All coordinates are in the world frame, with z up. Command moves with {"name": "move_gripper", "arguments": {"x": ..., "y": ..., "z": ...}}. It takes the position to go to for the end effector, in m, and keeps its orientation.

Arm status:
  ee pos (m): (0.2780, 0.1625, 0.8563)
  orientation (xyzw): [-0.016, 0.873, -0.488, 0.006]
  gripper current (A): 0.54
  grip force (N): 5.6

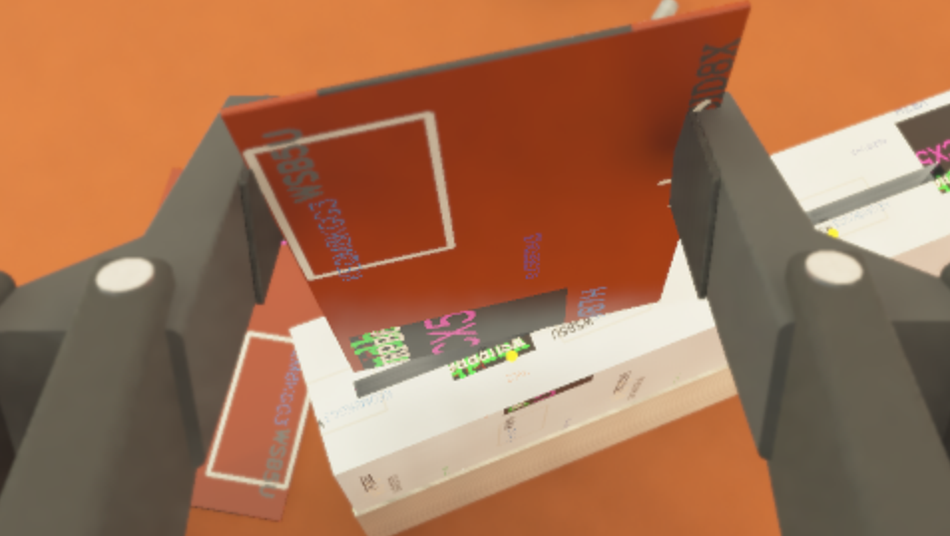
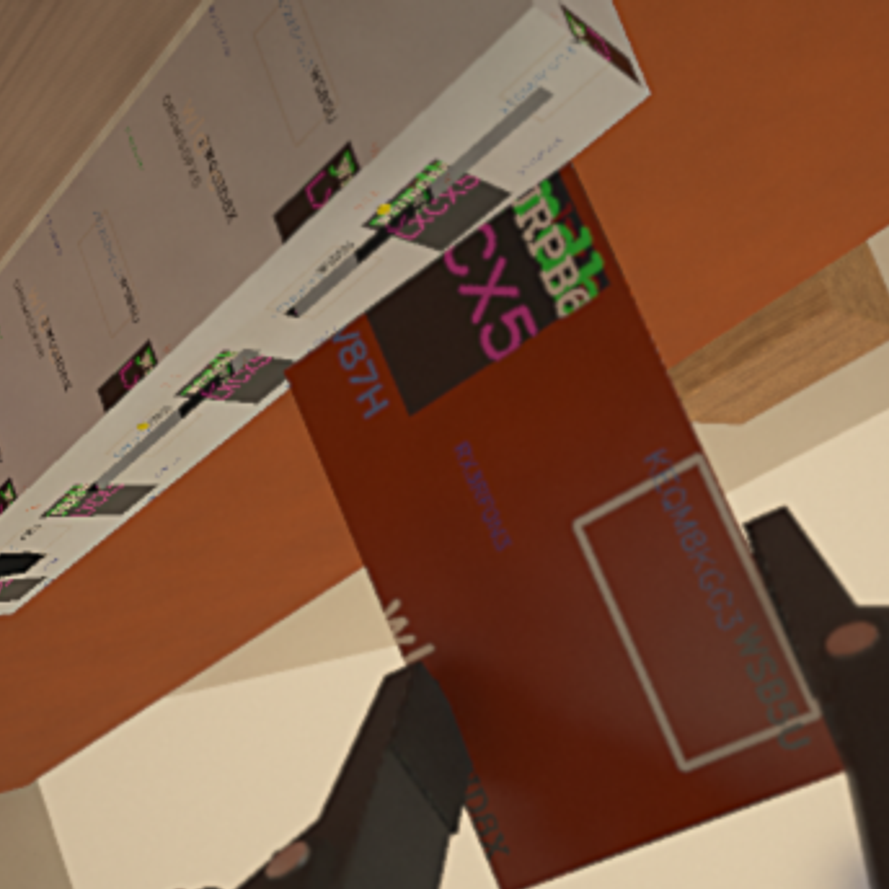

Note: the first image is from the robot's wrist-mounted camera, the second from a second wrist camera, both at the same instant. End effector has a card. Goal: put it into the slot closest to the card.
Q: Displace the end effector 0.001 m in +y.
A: {"name": "move_gripper", "arguments": {"x": 0.2780, "y": 0.1635, "z": 0.8563}}
